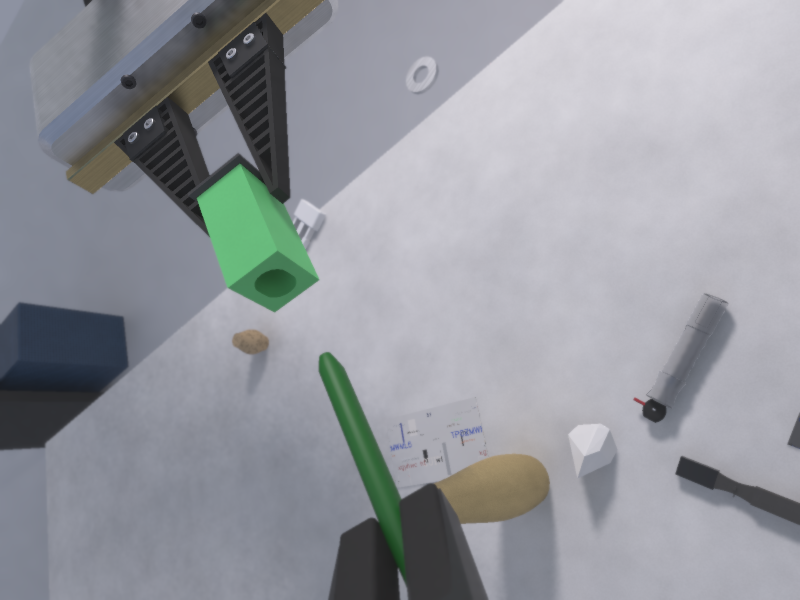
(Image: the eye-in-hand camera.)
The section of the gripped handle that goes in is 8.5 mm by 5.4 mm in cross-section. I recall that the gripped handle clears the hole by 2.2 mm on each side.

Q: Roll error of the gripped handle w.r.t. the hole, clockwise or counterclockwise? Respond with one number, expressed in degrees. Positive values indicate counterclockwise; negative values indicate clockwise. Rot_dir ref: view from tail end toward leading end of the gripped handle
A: -8

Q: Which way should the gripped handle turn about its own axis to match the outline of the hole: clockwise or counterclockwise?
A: counterclockwise

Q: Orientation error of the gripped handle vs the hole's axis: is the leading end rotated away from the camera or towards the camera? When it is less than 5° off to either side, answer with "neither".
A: neither

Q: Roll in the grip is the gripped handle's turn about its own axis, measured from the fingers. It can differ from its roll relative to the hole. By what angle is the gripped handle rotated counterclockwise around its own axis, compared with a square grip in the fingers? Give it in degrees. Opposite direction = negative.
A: 0

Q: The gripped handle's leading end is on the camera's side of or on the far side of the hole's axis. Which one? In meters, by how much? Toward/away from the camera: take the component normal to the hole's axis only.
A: 0.0005 m to the far side

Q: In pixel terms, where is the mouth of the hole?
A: (276, 283)

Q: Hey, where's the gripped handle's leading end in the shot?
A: (326, 357)

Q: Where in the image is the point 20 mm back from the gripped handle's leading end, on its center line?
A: (355, 425)

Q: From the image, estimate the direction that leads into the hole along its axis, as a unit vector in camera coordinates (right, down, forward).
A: [-0.42, -0.75, 0.50]

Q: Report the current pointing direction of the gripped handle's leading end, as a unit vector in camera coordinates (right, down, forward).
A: [-0.41, -0.72, 0.56]

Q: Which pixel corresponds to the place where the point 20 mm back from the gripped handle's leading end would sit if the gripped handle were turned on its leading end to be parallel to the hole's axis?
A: (357, 427)

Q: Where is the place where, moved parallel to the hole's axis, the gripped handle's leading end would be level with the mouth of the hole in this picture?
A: (292, 278)
